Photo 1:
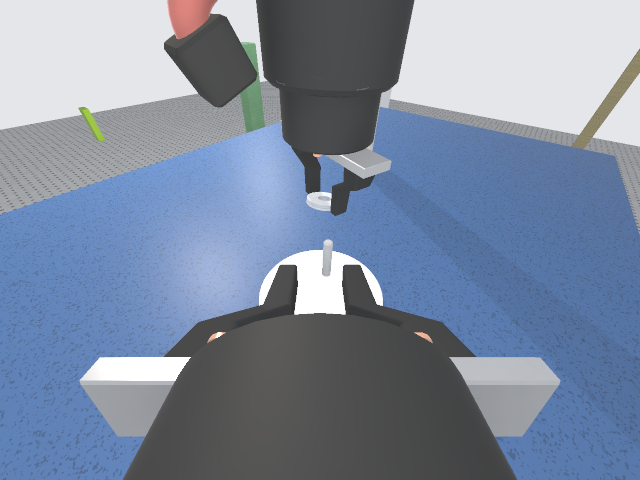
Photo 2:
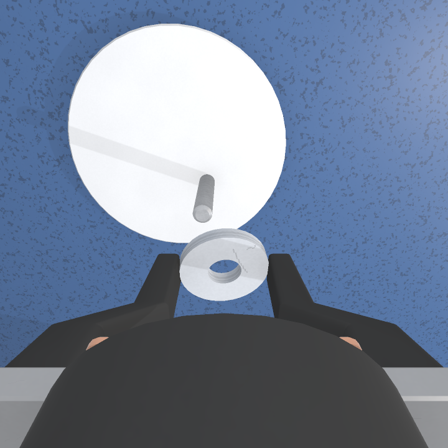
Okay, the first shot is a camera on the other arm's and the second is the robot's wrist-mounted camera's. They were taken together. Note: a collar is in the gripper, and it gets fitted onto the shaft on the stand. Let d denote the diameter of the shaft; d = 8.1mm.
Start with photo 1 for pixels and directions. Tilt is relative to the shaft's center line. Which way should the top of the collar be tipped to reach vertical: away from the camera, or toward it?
toward
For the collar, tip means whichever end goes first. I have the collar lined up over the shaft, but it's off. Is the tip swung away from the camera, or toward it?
Toward the camera.
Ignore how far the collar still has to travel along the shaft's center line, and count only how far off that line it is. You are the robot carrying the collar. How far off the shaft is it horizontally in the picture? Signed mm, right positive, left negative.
-5.2 mm
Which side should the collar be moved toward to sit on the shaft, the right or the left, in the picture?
right
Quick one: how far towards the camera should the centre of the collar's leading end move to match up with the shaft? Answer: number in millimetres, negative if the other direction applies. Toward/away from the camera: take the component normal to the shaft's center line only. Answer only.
6.9
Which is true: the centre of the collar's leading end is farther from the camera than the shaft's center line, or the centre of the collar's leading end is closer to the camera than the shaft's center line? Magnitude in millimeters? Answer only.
farther, 6.9 mm
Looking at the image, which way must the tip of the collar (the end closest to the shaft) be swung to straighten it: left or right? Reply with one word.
right
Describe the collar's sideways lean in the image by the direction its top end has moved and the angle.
Right, 4°
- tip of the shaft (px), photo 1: [328, 241]
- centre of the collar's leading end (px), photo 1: [323, 203]
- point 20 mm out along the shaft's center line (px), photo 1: [329, 222]
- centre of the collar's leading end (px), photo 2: [223, 261]
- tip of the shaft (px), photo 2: [202, 215]
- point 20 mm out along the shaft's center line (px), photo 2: [198, 240]
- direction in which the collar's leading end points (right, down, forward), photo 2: [-0.10, -0.60, 0.79]
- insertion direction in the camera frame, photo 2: [0.00, -0.46, 0.89]
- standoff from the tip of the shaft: 33.0 mm
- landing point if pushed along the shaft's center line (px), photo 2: [223, 215]
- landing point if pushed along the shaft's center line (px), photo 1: [322, 236]
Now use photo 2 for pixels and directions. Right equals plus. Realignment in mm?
-8.6 mm
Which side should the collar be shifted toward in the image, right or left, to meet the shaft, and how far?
Left, 8.6 mm
